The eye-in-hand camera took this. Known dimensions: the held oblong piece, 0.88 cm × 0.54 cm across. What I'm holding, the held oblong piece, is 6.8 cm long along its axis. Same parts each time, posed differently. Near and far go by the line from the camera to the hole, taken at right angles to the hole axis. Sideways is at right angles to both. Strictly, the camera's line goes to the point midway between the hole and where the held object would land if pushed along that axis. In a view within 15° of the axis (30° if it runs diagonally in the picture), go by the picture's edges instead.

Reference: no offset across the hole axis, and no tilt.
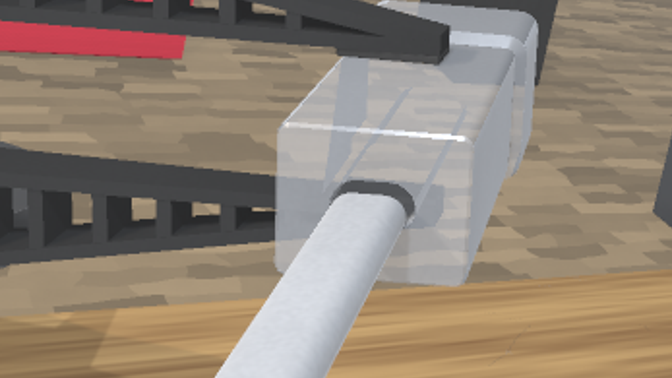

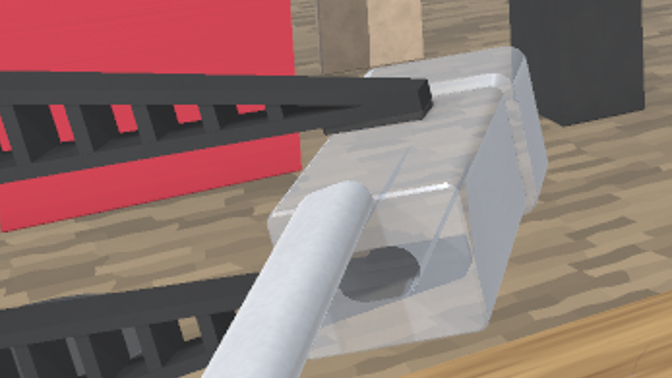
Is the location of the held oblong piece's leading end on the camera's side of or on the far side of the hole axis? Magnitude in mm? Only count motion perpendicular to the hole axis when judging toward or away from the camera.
5.4 mm to the camera's side

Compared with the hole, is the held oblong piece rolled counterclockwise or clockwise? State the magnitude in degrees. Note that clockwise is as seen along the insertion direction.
11 deg counterclockwise

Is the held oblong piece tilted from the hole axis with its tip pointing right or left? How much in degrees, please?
4 deg left

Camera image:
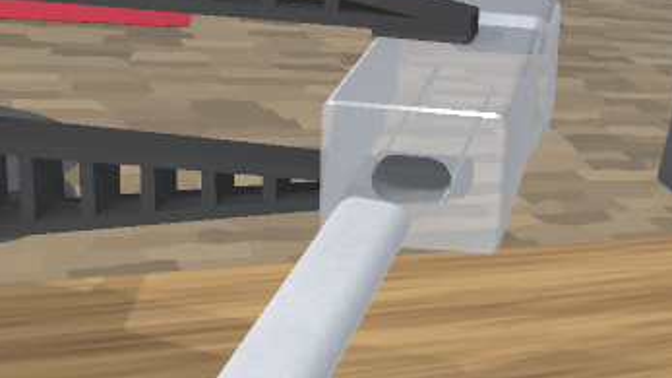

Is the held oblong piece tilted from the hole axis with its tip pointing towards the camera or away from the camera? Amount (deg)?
2 deg away

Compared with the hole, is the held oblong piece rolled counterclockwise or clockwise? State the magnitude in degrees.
6 deg clockwise

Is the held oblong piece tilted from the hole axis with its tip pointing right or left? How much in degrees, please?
1 deg right

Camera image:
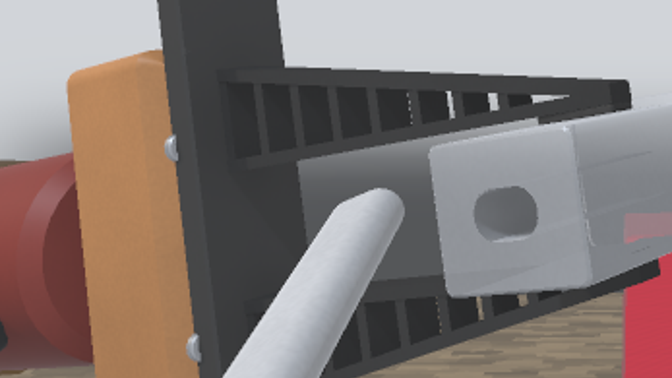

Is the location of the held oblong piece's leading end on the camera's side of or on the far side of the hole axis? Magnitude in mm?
7.3 mm to the far side

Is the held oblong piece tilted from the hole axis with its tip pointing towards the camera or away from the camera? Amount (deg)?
24 deg away

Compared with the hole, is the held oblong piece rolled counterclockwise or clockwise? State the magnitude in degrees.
9 deg counterclockwise

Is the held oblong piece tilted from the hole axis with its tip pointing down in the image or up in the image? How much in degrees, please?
22 deg up

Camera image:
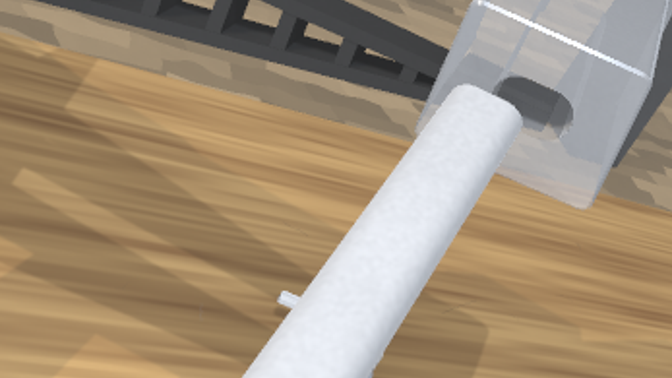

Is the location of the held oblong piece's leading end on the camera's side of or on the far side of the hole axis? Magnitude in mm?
0.8 mm to the camera's side

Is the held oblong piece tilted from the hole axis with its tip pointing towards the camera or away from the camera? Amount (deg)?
18 deg towards

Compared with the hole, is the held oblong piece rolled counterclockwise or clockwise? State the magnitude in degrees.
2 deg counterclockwise

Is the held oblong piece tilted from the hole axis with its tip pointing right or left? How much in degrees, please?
5 deg right

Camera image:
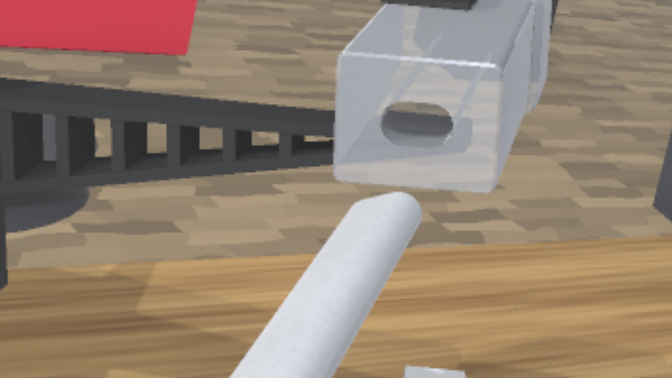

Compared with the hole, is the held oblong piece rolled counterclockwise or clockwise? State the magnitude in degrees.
20 deg counterclockwise

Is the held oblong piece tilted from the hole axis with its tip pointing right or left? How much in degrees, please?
2 deg right

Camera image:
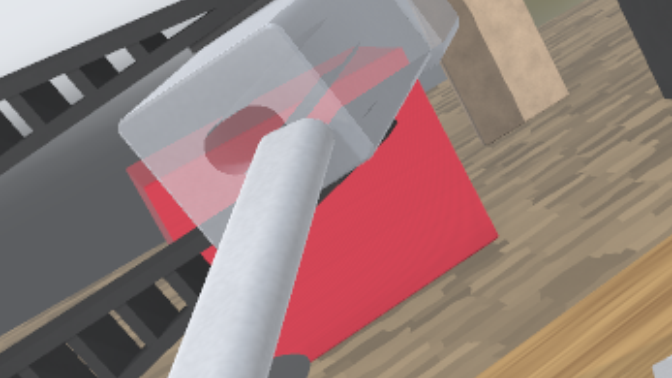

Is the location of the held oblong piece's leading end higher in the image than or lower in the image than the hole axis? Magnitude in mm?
0.2 mm lower

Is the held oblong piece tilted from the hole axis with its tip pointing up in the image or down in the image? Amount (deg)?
9 deg up

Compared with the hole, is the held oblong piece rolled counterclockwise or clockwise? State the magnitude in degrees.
9 deg clockwise

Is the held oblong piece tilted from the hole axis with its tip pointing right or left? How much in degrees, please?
6 deg left
